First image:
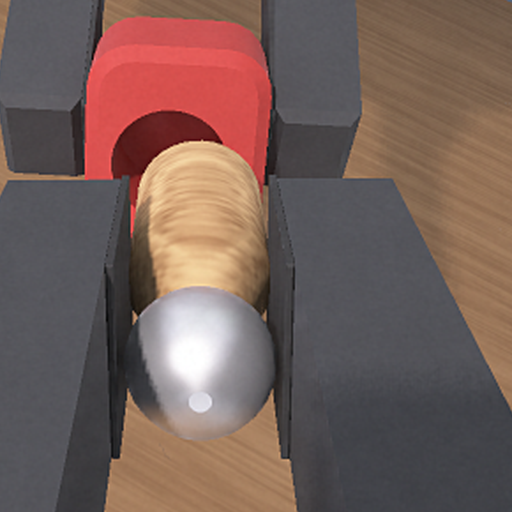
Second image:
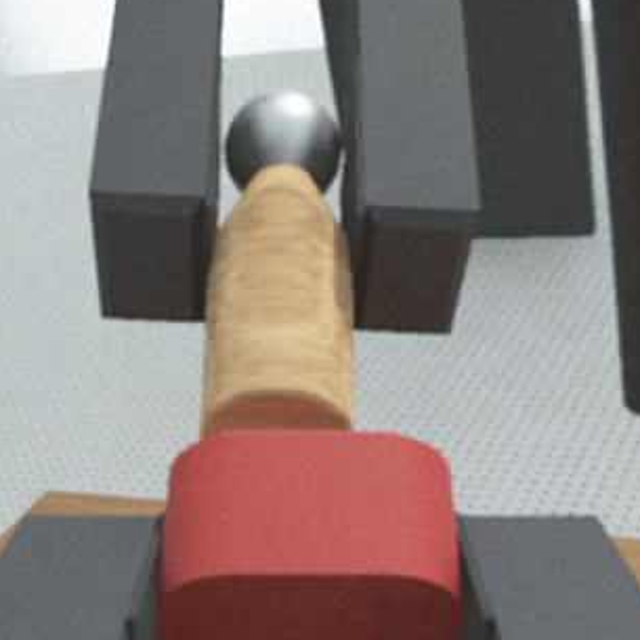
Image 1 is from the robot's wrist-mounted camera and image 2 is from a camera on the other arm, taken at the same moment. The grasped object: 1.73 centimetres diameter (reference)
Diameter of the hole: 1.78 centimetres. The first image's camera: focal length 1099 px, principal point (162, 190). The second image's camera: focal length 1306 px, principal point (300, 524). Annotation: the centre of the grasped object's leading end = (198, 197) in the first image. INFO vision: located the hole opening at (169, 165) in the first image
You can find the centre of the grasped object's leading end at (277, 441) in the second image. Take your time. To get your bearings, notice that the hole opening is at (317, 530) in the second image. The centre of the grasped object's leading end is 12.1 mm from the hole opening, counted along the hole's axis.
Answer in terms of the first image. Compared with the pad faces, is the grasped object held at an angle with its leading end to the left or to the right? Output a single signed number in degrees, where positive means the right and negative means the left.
0

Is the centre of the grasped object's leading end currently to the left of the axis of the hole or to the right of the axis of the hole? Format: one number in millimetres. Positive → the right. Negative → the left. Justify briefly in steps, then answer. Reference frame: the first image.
Leading end at (198, 197), hole at (169, 165)
Gap along the axis ≈ 12.1 mm
Pushed straight in, it lands at (198, 165)
Its miss has a component of 29.4 px to the right
Scale that way ≈ 6.58 px/mm
Offset = 29.4 / 6.58 = 4.5 mm
=> 4.5

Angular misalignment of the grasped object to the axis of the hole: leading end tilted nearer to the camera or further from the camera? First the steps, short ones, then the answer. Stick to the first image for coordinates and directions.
If it were straight, the grasped object would be seen about 24° from end-on
It's seen about 21° from end-on
Its back end leans 24 - 21 = 3° nearer to the camera, so its leading end points further from the camera
=> Further
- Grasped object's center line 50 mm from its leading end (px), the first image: (200, 375)
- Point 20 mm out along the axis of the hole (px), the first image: (165, 221)
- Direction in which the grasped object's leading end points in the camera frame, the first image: [0.03, -0.35, 0.94]
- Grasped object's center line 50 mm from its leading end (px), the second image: (283, 137)
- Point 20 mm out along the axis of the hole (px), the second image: (317, 390)
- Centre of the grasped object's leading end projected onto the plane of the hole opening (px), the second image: (275, 528)

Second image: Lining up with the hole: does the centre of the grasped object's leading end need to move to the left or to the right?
Right

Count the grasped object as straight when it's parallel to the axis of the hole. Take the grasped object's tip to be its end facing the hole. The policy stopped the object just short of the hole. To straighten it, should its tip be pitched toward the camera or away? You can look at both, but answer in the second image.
Its tip should be pitched toward the camera.
